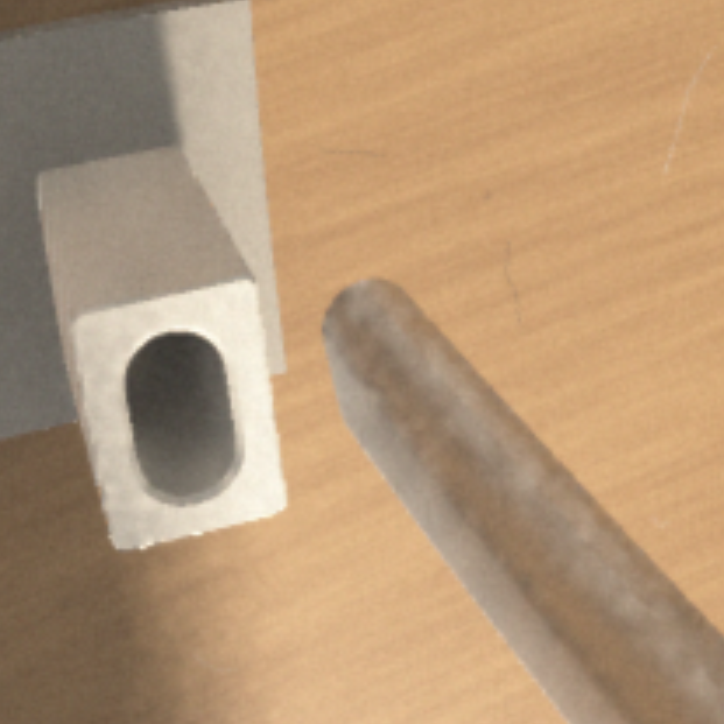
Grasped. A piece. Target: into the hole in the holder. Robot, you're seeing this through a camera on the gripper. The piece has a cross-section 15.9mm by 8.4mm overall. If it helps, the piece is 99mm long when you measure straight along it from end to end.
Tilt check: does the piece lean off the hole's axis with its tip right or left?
left

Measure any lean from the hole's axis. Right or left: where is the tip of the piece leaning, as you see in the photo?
left

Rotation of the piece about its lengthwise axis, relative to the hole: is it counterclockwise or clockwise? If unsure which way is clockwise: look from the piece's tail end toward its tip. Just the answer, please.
counterclockwise

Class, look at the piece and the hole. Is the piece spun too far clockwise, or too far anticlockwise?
anticlockwise

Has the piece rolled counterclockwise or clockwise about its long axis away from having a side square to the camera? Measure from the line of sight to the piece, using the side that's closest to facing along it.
clockwise

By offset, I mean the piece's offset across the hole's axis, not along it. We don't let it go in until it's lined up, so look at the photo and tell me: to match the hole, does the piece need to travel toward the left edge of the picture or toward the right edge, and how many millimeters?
Toward the left edge, 18.2 mm

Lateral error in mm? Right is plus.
18.2 mm

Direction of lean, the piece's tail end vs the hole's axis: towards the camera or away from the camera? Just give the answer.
away

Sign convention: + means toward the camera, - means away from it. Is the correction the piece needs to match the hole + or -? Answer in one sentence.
The correction is -.

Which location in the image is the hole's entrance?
(182, 418)

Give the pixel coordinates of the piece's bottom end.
(376, 360)

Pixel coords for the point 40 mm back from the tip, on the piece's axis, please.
(579, 608)

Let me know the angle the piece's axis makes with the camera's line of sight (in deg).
33 deg

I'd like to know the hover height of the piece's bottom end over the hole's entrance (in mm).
16.9 mm

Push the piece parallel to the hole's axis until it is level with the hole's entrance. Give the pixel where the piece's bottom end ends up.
(329, 292)

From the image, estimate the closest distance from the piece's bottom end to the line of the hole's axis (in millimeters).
18.6 mm
